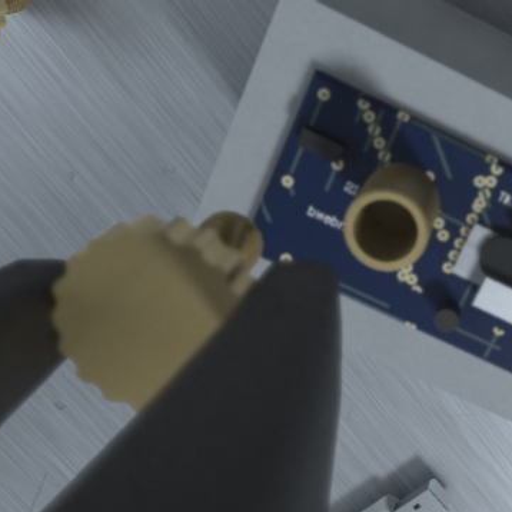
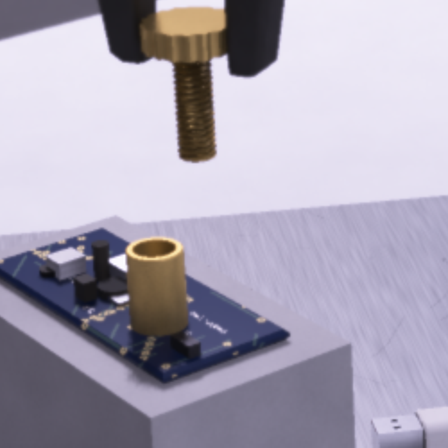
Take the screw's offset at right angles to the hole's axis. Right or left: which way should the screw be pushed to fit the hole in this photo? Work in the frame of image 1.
It should be pushed to the right.
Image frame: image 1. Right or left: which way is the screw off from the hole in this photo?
It's off to the left.
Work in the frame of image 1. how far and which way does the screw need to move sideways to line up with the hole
15 mm right
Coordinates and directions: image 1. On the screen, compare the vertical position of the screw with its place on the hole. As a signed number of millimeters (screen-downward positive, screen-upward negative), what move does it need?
+6 mm
